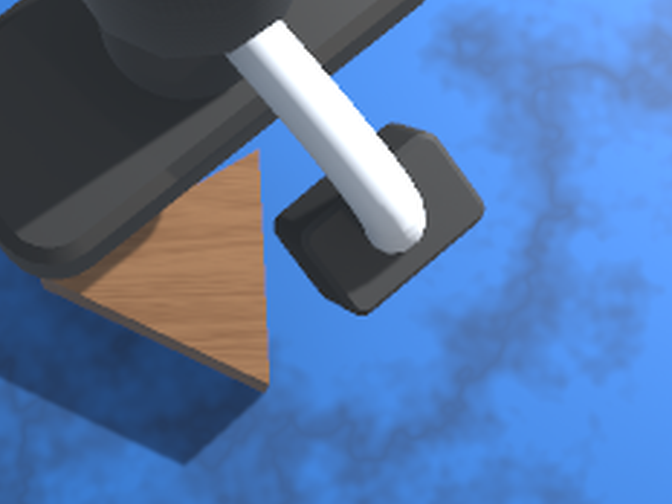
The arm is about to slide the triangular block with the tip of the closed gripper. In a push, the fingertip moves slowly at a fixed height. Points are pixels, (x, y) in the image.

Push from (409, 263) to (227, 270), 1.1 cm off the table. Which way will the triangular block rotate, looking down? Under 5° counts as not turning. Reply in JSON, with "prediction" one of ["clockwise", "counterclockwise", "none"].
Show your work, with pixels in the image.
In the image, it goes mostly left.
The center of mass is at (188, 275).
The push's line passes through the center of mass.
Pushing left, through the center of mass, slides it with almost no turn.
Answer: {"prediction": "none"}
